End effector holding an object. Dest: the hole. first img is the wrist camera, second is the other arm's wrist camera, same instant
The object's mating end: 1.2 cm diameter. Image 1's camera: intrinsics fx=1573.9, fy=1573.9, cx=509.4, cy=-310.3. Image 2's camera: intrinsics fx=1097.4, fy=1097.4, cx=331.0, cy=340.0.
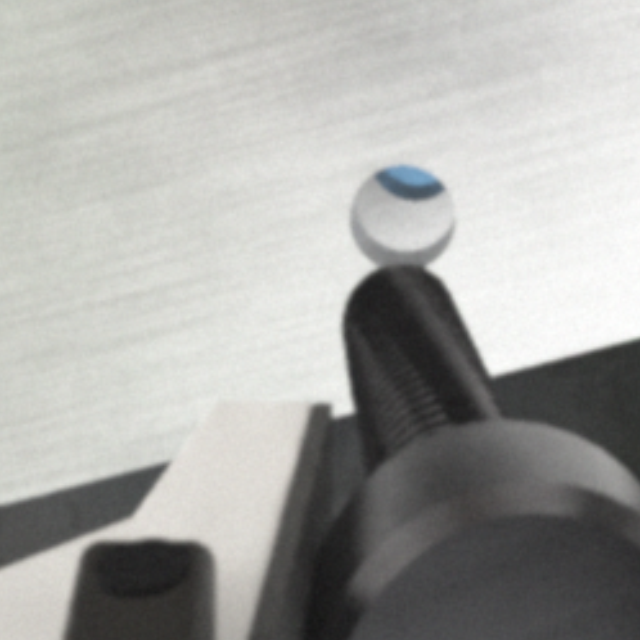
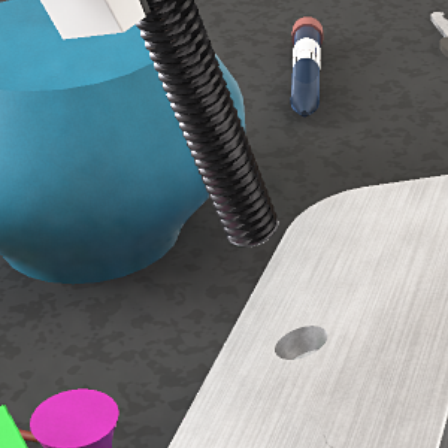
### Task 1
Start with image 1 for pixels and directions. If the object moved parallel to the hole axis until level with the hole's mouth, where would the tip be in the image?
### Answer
(416, 214)

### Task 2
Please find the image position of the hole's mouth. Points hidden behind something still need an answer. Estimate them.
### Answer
(402, 218)

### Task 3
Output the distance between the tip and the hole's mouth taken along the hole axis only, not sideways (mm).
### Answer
32.0 mm

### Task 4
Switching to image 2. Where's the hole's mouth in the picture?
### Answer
(301, 342)

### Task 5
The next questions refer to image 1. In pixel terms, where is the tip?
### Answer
(398, 320)

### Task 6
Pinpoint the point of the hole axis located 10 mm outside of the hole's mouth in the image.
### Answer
(396, 247)

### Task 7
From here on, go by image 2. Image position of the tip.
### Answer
(253, 230)

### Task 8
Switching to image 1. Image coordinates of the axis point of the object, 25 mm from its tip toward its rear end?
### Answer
(422, 396)

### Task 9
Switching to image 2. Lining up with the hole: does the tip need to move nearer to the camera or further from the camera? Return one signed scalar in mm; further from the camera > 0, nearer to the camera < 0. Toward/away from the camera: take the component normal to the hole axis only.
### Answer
1.6

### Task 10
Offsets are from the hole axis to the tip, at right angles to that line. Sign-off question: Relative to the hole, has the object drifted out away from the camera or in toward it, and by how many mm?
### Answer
In toward the camera, 1.6 mm

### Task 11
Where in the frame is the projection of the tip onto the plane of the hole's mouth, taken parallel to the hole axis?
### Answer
(299, 347)

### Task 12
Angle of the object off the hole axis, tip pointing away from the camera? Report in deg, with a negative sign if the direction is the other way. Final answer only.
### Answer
11.6

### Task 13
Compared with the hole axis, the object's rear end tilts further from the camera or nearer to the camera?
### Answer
nearer

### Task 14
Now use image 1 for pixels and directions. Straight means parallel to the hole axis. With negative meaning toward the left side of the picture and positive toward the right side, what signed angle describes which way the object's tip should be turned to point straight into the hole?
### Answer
+7.2°
